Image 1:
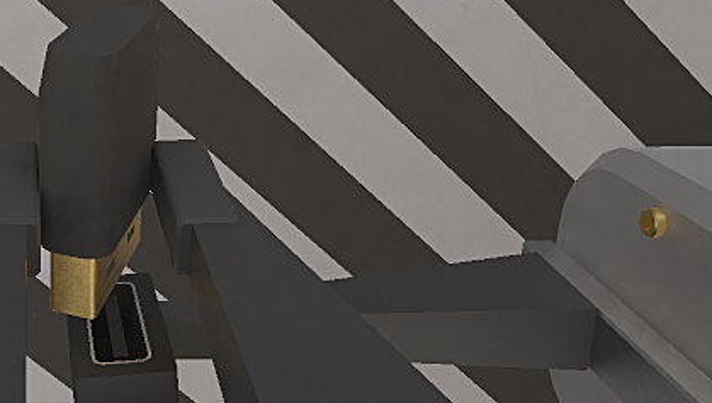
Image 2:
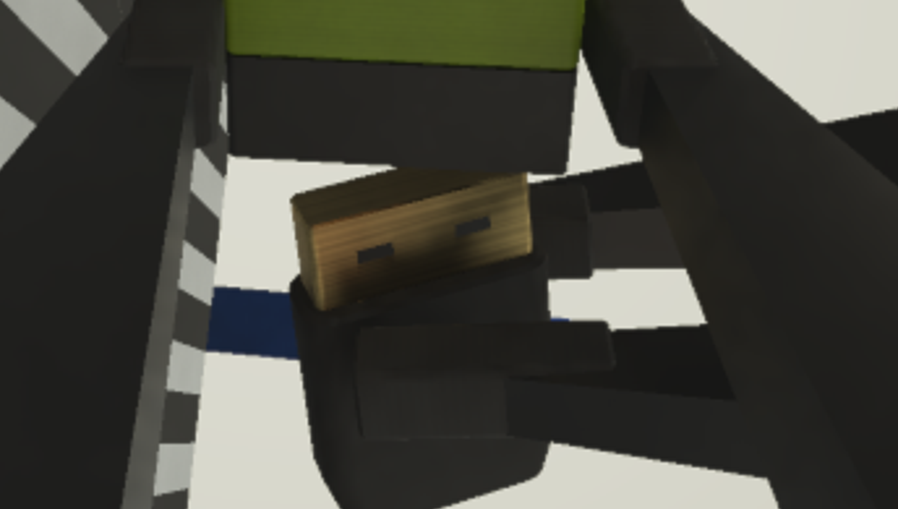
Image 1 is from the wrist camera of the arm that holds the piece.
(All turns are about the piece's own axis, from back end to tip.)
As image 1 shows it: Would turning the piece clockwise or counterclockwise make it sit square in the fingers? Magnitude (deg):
22.1° counterclockwise

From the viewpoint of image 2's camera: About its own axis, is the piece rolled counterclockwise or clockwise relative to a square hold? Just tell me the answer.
Counterclockwise

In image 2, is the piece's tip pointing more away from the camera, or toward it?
Toward

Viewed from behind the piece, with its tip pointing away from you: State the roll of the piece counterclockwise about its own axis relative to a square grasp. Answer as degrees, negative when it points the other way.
-22.1
